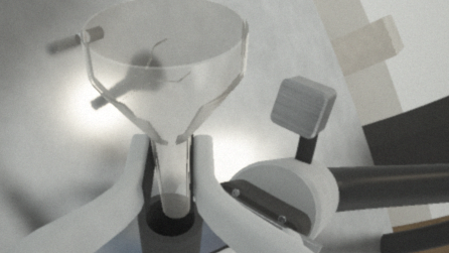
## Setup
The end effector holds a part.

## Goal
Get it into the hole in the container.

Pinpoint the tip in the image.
(176, 207)
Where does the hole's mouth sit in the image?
(170, 216)
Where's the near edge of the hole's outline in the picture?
(170, 236)
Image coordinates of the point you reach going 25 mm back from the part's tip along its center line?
(172, 164)
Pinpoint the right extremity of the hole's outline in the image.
(195, 216)
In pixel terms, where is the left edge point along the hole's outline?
(145, 216)
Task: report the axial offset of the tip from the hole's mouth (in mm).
2.0
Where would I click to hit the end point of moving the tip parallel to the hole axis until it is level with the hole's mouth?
(176, 211)
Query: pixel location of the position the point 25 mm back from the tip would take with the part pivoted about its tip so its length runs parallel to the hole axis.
(176, 161)
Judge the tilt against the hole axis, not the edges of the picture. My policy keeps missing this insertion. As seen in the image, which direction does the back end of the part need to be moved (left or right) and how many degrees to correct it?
Right, 3 degrees
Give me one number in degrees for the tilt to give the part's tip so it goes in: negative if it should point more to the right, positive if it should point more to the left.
+3°
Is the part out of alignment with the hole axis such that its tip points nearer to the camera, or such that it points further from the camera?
further
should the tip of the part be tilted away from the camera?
no
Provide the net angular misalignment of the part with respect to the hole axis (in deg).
4
